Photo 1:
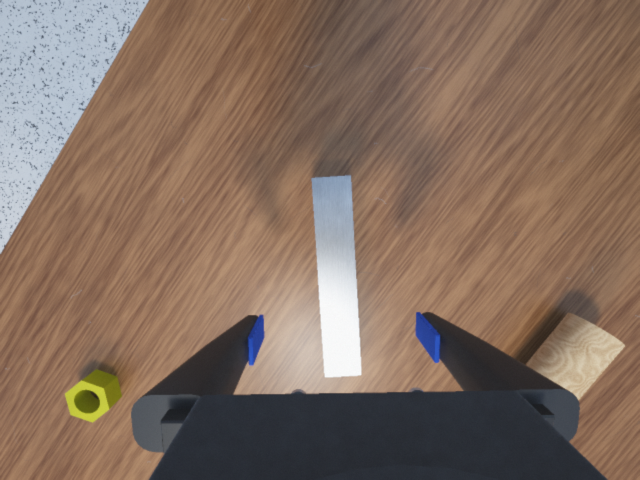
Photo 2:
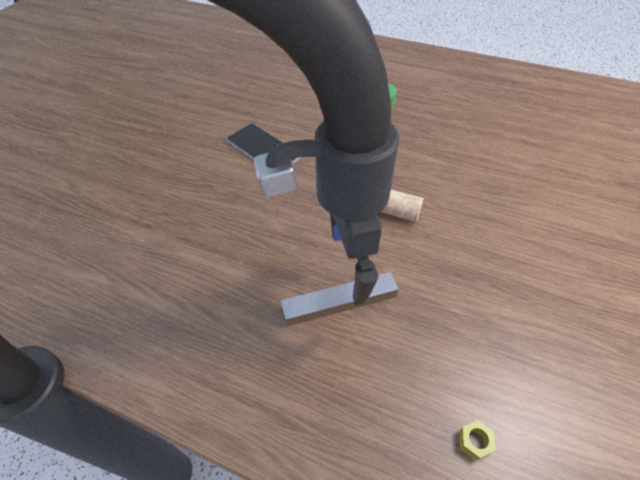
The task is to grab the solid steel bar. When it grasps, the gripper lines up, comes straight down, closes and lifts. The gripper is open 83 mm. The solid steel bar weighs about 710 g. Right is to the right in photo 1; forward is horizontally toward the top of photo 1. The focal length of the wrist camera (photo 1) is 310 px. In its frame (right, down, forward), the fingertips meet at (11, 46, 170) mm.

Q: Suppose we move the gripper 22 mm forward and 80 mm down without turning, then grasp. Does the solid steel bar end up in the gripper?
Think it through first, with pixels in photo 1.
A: Open fingertips: (281, 258) and (386, 256)
Their height above the table: 5 mm
Way in: clear.
The fingers overlap it by 16 mm from their tips.
Width at the pads: 28 mm
Once gripped, the pads press on it head-on.
Weight: about 710 g
Center of mass: (336, 277), 15 mm horizontally from the middle of where it's gripped
The pads can hold that.
Answer: Yes
